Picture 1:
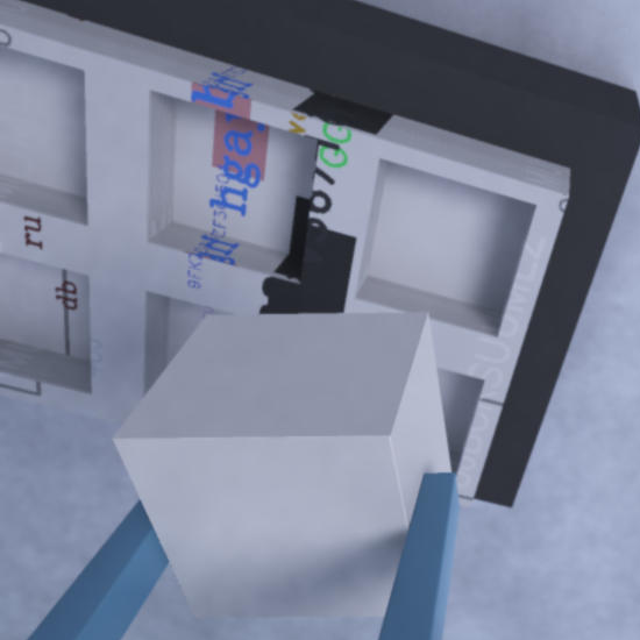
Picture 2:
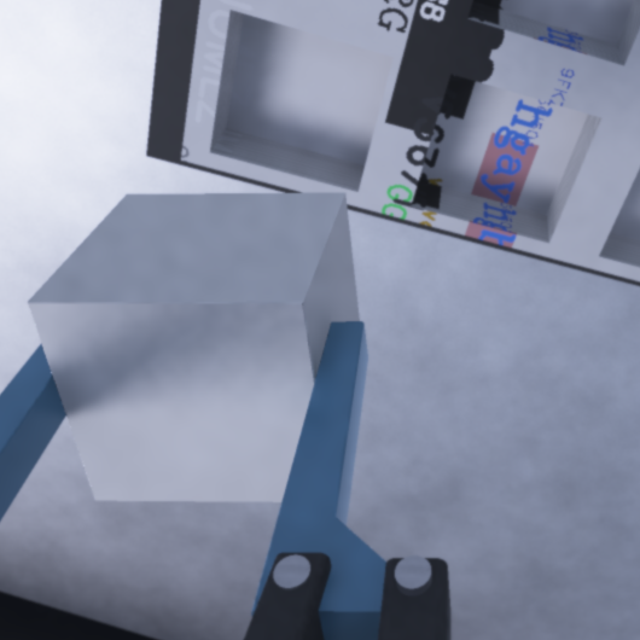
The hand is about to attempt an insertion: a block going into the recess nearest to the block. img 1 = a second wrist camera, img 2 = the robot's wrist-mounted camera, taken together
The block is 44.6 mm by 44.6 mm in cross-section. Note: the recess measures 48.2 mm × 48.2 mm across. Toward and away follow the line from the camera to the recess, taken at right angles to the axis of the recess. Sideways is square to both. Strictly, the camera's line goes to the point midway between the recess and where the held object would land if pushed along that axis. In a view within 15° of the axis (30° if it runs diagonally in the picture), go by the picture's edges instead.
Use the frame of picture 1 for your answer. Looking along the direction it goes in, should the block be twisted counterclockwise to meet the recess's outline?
No.

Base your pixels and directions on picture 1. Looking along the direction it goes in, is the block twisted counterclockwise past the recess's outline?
Yes.

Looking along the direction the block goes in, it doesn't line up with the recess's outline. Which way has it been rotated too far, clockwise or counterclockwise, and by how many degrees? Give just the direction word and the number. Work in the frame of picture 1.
counterclockwise 18

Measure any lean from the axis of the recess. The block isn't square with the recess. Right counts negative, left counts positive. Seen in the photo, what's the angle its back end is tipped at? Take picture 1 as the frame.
-2°

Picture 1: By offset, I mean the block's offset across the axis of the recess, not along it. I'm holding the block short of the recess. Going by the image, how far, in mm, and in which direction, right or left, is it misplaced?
8.8 mm, left

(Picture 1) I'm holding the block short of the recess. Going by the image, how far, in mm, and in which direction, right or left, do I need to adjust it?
8.8 mm, right

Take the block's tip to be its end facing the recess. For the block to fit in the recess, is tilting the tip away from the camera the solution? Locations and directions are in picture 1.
Yes

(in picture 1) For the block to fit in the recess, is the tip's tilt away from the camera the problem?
No
